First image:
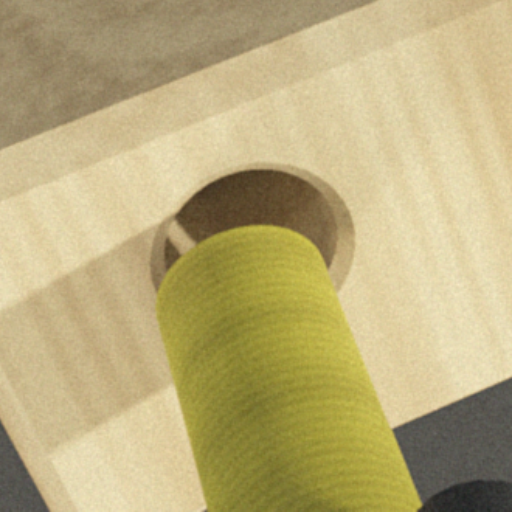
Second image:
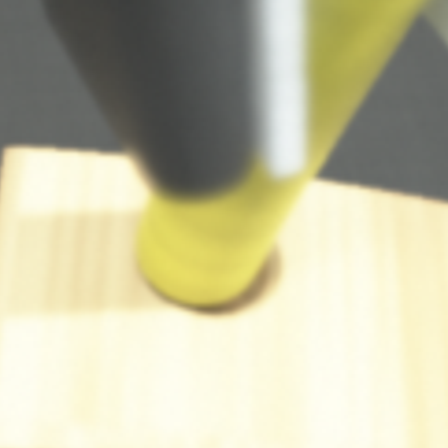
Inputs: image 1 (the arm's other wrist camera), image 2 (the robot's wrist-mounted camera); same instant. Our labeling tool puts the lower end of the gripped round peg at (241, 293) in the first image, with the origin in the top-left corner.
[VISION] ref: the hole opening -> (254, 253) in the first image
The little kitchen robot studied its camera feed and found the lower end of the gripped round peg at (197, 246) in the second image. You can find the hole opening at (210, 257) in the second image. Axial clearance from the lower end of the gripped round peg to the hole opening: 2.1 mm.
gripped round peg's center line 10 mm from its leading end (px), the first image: (287, 431)
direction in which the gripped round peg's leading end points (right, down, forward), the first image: [-0.33, -0.51, 0.79]
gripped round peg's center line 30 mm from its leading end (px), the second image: (306, 17)
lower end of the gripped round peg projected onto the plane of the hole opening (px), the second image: (193, 262)
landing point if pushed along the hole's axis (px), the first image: (236, 271)

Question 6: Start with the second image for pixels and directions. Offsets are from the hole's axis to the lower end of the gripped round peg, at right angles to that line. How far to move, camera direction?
1 mm away from the camera.

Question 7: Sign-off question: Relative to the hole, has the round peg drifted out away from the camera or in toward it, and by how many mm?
In toward the camera, 1 mm

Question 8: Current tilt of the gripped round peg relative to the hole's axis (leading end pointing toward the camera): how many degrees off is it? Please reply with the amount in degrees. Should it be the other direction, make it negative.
-10.5

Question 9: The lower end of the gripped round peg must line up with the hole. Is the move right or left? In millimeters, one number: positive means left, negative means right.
-1

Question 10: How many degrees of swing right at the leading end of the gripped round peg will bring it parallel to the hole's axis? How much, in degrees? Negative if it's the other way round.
3.3
